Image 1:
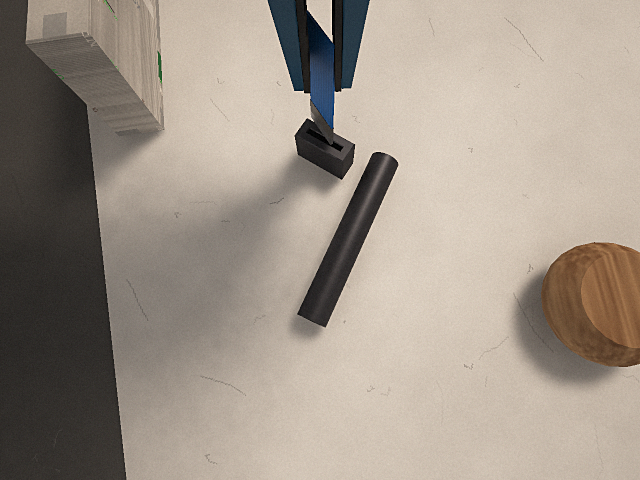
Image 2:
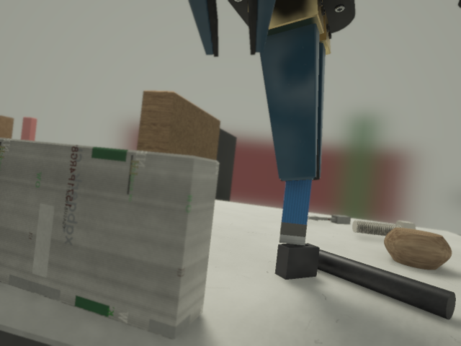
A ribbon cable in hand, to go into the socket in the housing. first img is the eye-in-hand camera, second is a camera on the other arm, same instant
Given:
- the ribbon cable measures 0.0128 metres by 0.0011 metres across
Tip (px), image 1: (321, 130)
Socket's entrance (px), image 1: (324, 139)
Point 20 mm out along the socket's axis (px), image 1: (323, 104)
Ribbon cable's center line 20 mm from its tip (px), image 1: (321, 93)
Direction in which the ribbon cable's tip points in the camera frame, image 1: [0.01, 0.25, 0.97]
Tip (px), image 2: (291, 243)
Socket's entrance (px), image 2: (299, 245)
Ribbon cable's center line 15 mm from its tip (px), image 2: (295, 213)
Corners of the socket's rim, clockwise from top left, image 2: (287, 245), (308, 244), (310, 245), (289, 246)
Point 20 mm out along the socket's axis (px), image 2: (303, 204)
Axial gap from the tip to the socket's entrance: 0 mm
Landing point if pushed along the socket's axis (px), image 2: (291, 244)
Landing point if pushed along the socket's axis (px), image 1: (321, 130)
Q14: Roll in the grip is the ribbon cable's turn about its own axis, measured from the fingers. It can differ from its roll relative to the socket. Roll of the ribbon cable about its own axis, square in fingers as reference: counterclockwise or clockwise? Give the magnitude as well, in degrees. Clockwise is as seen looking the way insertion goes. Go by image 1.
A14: 30 degrees counterclockwise
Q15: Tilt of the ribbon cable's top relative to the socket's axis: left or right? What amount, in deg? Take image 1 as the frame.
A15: 1 degree right
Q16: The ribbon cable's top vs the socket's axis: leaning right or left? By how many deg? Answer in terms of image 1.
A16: 1 degree right
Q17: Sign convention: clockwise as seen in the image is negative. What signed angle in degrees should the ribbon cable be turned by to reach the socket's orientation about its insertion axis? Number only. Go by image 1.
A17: 26
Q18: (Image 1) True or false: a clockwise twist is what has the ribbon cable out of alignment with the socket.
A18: True
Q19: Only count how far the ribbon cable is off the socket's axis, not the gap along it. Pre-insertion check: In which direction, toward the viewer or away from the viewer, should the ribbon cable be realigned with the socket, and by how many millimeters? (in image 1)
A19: Toward the viewer, 3 mm
